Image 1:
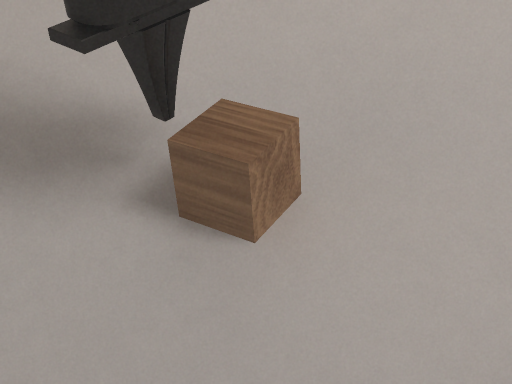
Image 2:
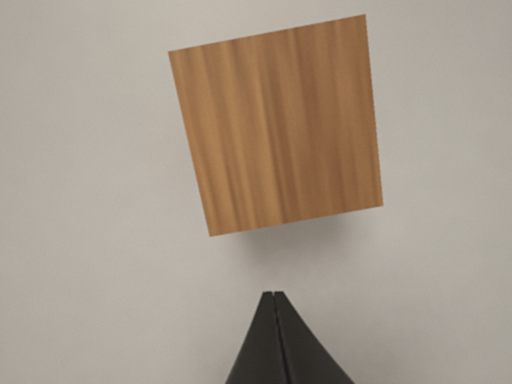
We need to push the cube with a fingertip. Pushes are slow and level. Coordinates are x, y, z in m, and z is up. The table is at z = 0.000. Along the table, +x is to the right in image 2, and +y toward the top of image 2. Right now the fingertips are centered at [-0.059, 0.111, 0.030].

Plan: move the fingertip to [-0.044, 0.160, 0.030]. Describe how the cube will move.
It slides, and turns counterclockwise by about 30° (seen from above).

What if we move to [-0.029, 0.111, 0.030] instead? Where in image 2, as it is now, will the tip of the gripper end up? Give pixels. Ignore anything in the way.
[375, 302]
